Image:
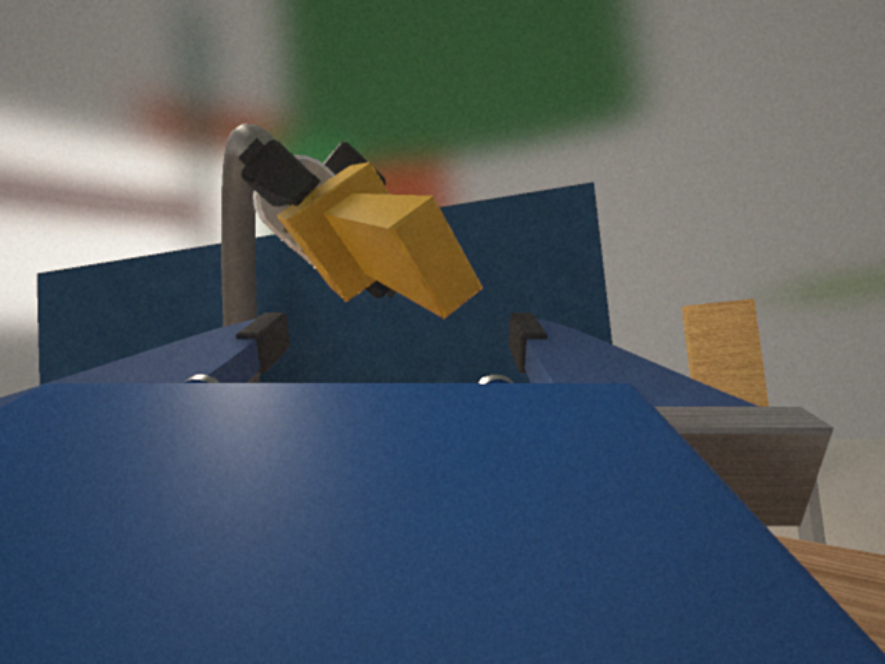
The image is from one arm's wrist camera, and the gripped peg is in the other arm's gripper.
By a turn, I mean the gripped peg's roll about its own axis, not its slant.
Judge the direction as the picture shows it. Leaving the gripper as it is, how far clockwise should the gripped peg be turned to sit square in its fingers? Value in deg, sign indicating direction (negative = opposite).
-12
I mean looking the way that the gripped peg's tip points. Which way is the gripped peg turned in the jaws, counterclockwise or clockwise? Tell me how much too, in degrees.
Counterclockwise, 12°
